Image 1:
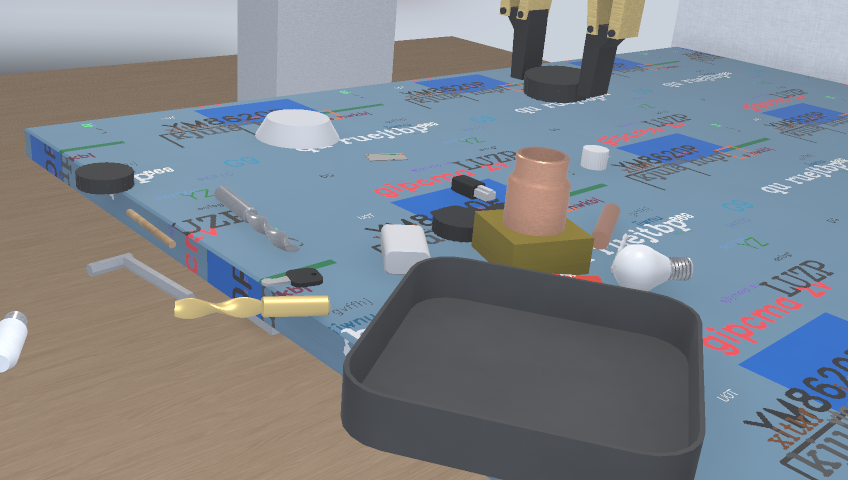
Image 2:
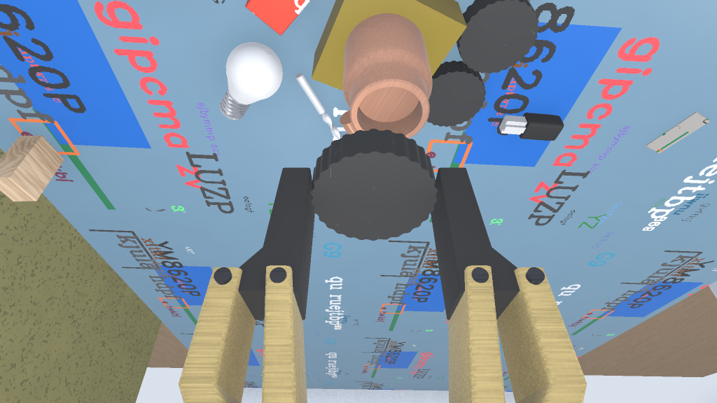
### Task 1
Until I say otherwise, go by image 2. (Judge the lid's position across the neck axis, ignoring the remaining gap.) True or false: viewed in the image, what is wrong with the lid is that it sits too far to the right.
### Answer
False
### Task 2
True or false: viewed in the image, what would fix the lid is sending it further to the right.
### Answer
True
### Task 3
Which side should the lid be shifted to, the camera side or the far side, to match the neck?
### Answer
The far side, 8.5 mm.
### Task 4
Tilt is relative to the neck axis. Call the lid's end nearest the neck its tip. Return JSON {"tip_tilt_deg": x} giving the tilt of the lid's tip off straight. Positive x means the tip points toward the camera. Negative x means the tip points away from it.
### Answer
{"tip_tilt_deg": -6}
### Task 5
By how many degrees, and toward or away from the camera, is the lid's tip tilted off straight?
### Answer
6 degrees, away from the camera.
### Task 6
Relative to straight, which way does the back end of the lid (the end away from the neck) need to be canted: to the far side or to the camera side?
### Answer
Far side
